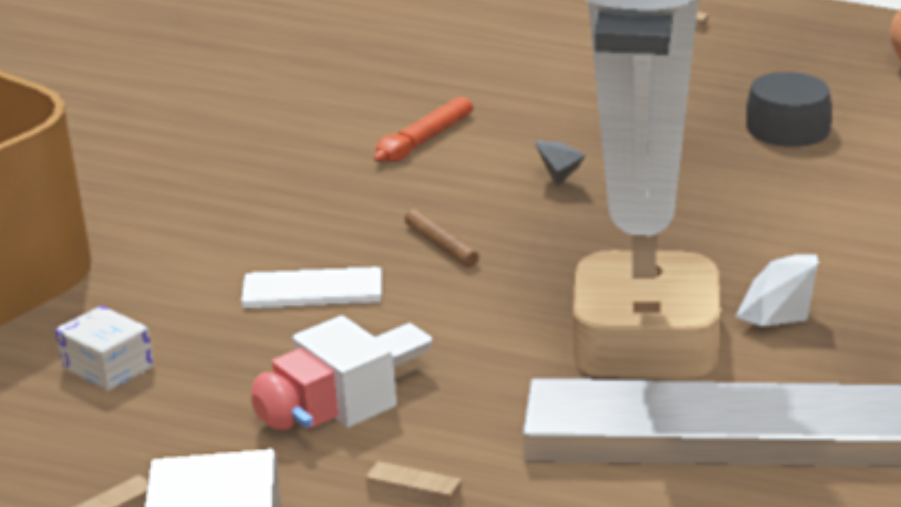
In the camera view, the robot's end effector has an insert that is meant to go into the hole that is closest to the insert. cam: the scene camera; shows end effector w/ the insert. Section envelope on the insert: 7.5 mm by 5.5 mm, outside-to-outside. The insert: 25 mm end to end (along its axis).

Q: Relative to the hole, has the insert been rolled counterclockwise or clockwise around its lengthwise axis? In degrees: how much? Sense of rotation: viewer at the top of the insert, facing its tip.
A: Unclear from this view: probably between 10 degrees clockwise and 32 degrees counterclockwise. I'd look again from closer, or from another side.
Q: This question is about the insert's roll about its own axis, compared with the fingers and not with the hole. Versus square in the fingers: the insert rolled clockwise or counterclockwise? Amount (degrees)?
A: Can't tell exactly from this view: somewhere between 10 degrees clockwise and 32 degrees counterclockwise. A closer look or another angle would help.
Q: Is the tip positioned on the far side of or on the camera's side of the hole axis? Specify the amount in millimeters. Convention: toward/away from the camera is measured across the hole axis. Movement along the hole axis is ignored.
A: 0.9 mm to the far side
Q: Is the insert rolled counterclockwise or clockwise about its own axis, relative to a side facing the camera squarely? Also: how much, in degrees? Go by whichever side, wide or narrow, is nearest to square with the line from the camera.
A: Can't tell exactly from this view: somewhere between 9 degrees clockwise and 33 degrees counterclockwise. I'd look again from closer, or from another side.
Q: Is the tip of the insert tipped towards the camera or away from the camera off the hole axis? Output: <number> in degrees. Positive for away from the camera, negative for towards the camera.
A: 0
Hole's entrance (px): [647, 306]
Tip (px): [644, 274]
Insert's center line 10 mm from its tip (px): [644, 246]
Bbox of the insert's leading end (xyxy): [631, 269, 656, 279]
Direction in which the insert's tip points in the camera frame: [-0.08, 0.85, 0.52]
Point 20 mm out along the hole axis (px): [647, 252]
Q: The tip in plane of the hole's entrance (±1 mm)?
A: No
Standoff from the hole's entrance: 11.4 mm
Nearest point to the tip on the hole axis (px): [647, 275]
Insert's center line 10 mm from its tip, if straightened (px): [644, 246]
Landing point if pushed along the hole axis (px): [643, 305]
